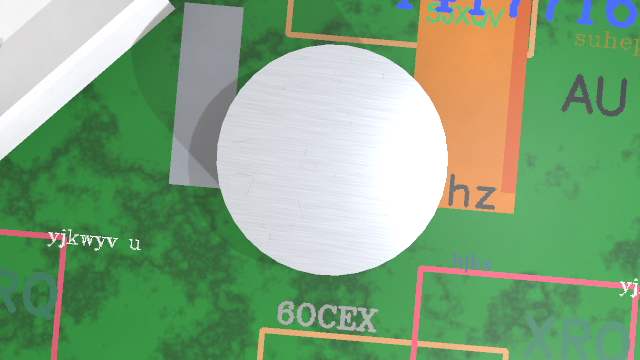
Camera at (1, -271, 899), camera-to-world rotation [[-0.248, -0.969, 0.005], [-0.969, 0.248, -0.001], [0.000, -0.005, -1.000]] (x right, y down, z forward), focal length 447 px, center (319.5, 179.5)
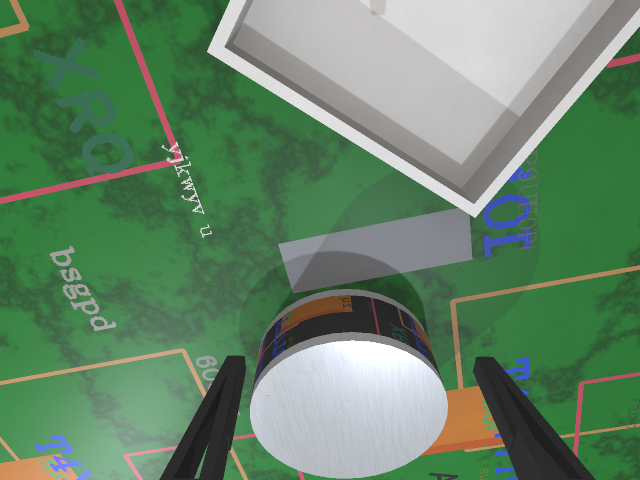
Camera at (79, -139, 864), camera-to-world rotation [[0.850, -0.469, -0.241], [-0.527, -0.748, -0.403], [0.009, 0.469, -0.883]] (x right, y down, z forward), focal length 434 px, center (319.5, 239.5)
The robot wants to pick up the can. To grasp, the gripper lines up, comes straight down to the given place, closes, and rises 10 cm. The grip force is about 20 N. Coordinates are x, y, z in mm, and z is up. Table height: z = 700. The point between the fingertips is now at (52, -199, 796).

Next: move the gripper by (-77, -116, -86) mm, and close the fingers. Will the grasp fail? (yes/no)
yes
